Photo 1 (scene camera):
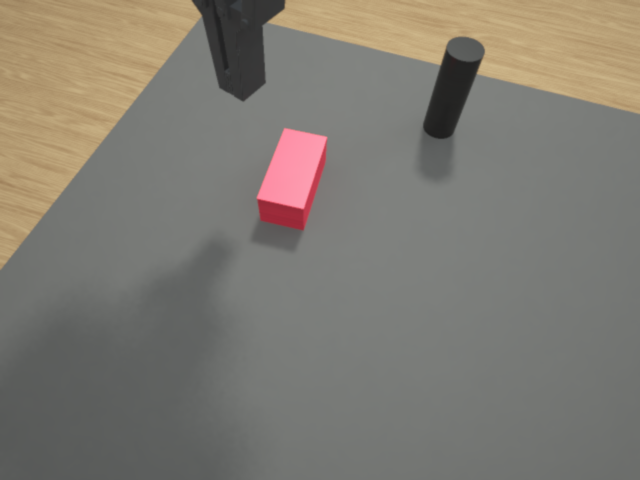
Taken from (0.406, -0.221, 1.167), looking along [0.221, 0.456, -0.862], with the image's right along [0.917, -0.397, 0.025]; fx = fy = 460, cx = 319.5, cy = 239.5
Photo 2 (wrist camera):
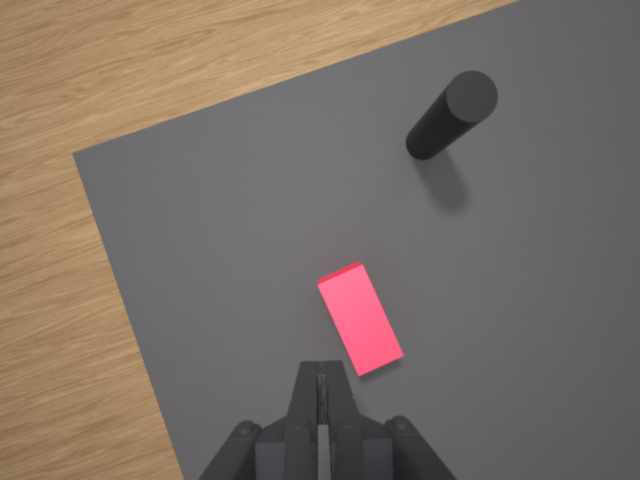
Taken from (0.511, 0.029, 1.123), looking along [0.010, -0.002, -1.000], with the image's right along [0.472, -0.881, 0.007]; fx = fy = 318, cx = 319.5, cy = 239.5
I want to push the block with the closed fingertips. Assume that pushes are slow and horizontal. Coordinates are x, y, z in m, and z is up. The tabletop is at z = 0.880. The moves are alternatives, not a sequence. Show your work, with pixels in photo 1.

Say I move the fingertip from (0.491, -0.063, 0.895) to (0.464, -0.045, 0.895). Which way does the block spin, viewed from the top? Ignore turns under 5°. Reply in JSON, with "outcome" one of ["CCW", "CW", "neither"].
Center of mass: (294, 178)
Path: (332, 216) to (286, 208)
Looking along the push, its line passes 0.028 m left of the center of mass.
Pushing on the left turns it clockwise.
Answer: {"outcome": "CW"}

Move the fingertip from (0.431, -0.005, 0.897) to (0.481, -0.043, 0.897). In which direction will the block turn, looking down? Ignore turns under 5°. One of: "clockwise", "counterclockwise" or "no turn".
Center of mass: (294, 178)
Path: (224, 179) to (308, 198)
Looking along the push, its line passes 0.016 m right of the center of mass.
Pushing on the right turns it counterclockwise.
Answer: counterclockwise

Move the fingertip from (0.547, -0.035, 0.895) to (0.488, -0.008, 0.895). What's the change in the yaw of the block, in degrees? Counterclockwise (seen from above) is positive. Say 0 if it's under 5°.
Center of mass: (294, 178)
Path: (383, 164) to (298, 161)
Looking along the push, its line passes 0.016 m right of the center of mass.
Pushing on the right turns it counterclockwise.
Answer: 38

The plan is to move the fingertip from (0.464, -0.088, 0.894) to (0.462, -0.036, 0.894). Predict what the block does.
Center of mass: (294, 178)
Path: (309, 258) to (279, 201)
Looking along the push, its line passes 0.018 m left of the center of mass.
Pushing on the left turns it clockwise.
Answer: It slides, and turns clockwise by about 20° (seen from above).

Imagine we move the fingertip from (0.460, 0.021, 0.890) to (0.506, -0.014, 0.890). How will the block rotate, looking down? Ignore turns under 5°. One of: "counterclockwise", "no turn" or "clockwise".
Center of mass: (294, 178)
Path: (252, 150) to (323, 165)
Looking along the push, its line passes 0.022 m left of the center of mass.
Pushing on the left turns it clockwise.
Answer: clockwise

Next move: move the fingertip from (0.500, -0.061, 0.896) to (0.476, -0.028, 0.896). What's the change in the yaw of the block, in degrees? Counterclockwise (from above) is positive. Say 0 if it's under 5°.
Center of mass: (294, 178)
Path: (342, 209) to (293, 185)
Looking along the push, its line passes 0.007 m left of the center of mass.
Pushing on the left turns it clockwise.
Answer: -23

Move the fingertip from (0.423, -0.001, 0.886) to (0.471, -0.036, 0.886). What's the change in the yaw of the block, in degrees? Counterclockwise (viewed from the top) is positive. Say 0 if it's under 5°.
Center of mass: (294, 178)
Path: (215, 188) to (291, 203)
Looking along the push, its line passes 0.017 m right of the center of mass.
Pushing on the right turns it counterclockwise.
Answer: 45
